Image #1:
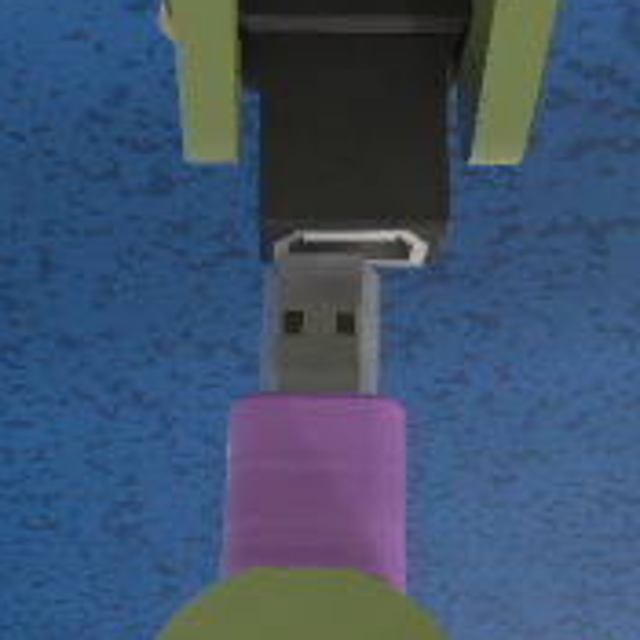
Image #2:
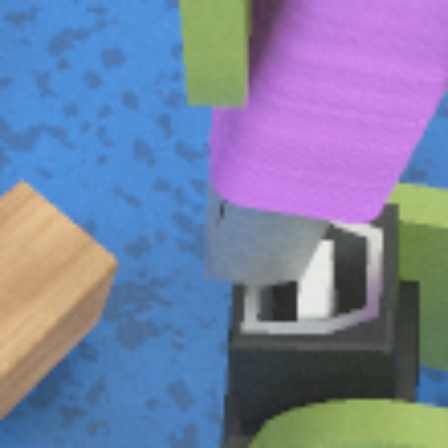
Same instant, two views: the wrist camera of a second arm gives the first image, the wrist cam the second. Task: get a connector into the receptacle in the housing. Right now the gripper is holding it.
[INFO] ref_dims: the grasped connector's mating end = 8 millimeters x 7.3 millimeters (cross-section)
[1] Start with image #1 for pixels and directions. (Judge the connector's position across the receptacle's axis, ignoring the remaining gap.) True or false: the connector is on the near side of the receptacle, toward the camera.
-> False
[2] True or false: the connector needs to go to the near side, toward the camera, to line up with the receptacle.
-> True
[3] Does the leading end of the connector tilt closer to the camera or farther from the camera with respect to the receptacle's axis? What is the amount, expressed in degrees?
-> farther, 18°
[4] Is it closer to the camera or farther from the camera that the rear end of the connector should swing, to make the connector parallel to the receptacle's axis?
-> farther
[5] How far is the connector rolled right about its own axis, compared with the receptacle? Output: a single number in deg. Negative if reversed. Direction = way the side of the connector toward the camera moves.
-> -2
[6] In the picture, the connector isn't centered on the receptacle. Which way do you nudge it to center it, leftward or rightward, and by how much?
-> Rightward, 2.0 mm
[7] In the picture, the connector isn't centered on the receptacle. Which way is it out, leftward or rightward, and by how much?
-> Leftward, 2.0 mm
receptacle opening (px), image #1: [350, 247]
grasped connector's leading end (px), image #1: [321, 277]
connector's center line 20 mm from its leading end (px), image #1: [314, 539]
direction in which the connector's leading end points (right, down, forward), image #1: [0.03, -0.89, 0.45]
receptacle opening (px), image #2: [313, 271]
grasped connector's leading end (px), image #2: [253, 240]
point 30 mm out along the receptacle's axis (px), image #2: [291, 17]
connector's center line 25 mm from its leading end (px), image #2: [347, 35]
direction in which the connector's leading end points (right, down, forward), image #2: [-0.27, 0.44, 0.86]
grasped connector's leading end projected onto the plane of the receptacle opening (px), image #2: [254, 248]
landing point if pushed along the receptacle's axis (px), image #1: [321, 261]
